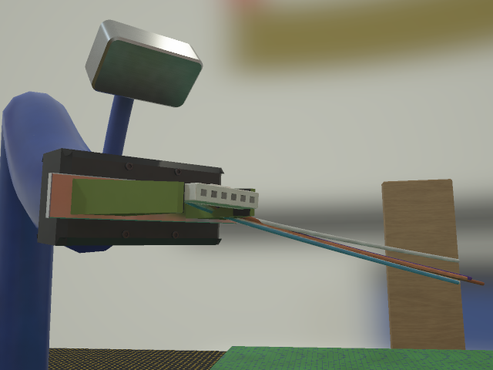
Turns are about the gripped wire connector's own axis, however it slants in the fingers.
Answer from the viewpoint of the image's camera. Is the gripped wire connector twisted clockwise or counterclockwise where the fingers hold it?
clockwise
